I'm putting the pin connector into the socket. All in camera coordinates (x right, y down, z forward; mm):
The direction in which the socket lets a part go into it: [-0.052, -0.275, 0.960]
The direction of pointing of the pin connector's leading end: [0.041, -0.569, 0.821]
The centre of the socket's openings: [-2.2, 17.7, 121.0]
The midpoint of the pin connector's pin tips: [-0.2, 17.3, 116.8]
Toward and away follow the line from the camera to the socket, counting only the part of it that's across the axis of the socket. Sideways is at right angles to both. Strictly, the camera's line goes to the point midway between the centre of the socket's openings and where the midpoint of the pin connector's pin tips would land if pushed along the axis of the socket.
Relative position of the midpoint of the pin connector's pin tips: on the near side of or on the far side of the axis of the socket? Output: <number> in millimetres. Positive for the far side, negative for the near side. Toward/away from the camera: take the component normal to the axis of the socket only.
-1
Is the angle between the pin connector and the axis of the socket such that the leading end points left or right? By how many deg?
Right, 7 deg
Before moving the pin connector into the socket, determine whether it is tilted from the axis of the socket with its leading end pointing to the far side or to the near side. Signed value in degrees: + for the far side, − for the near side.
-18
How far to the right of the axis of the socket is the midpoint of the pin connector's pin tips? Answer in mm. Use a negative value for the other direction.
+2
